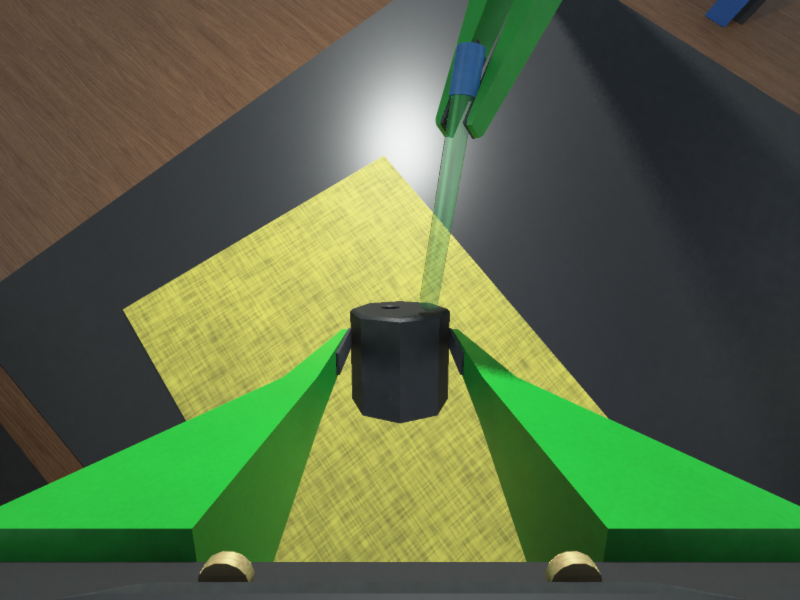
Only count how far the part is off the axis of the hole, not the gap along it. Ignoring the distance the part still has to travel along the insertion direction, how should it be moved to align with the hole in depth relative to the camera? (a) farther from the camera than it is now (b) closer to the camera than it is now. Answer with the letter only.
a
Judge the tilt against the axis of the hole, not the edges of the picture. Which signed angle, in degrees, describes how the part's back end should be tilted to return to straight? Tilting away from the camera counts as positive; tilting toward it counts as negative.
+11°
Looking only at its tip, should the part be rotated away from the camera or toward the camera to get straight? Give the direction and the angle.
Toward the camera, 11°
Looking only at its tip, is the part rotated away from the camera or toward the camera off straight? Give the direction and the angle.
Away from the camera, 11°
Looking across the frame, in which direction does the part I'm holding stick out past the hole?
To the right.
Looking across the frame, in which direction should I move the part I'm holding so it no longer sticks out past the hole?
To the left.
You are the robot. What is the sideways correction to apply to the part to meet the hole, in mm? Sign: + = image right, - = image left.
-16.6 mm
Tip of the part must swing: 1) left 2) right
2
